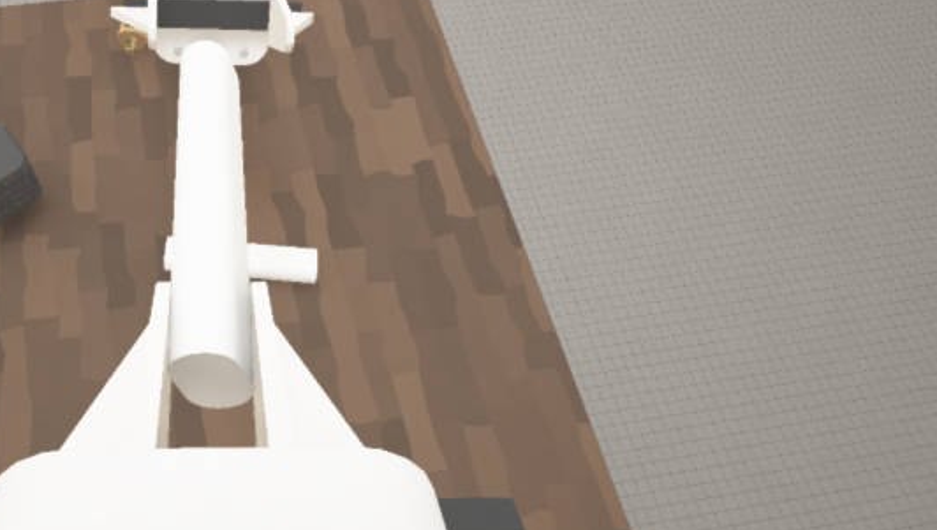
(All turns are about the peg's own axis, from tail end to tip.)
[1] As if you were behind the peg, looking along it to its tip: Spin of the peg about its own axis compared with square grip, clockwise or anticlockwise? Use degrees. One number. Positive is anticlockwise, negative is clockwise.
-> 19
